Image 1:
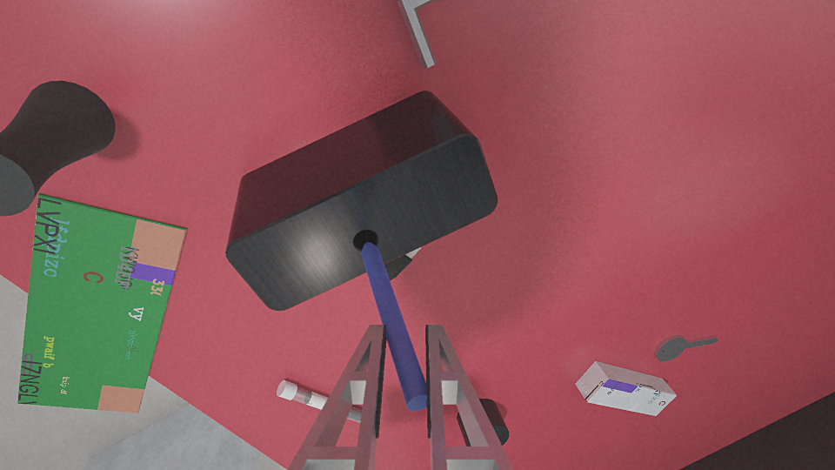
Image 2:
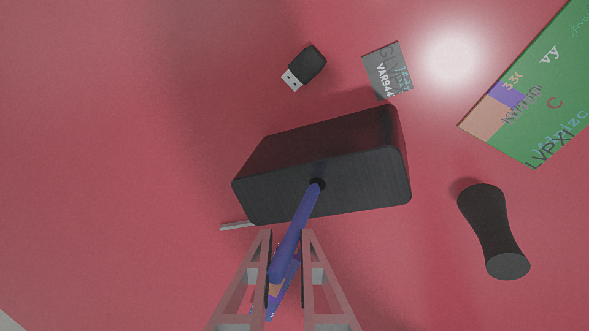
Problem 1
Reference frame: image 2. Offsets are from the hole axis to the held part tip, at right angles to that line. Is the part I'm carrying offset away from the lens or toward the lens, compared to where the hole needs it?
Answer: It's offset toward the lens.
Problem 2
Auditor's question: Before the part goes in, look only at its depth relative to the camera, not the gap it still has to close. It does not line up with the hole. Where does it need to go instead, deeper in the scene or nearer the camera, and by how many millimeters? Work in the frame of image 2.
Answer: Deeper in the scene, 1 mm
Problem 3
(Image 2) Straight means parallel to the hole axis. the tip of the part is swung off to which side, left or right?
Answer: right
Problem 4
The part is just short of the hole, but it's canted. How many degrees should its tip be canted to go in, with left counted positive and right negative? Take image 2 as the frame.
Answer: +4°
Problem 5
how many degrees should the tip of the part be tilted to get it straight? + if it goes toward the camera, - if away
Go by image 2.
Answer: +4°
